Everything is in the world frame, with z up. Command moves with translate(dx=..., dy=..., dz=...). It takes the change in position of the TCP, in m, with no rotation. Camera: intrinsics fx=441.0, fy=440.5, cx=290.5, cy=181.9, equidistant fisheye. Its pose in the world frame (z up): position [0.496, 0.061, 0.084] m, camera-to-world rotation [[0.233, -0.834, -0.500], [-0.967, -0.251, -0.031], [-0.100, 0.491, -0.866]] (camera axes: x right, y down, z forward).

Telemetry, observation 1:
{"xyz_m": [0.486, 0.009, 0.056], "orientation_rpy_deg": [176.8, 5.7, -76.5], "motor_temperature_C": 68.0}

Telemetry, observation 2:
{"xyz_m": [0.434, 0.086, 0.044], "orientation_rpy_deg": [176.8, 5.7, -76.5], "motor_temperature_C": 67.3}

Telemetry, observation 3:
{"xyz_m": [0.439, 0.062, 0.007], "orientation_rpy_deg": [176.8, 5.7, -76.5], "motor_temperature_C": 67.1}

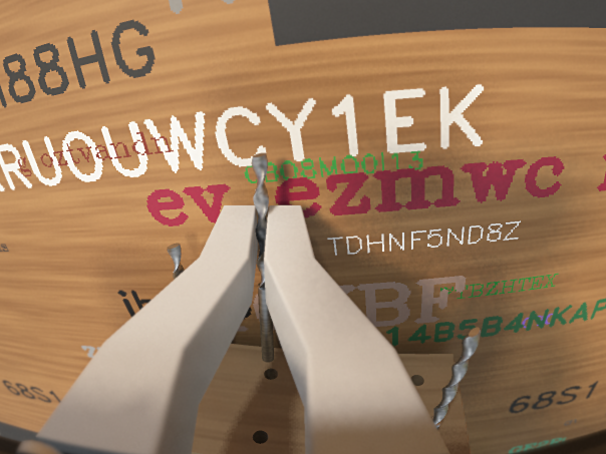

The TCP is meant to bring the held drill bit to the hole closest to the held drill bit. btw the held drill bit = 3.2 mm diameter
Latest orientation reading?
[176.8, 5.7, -76.5]

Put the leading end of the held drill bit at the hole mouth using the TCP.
translate(dx=-0.007, dy=-0.002, dz=0.000)

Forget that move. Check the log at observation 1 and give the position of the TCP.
[0.486, 0.009, 0.056]
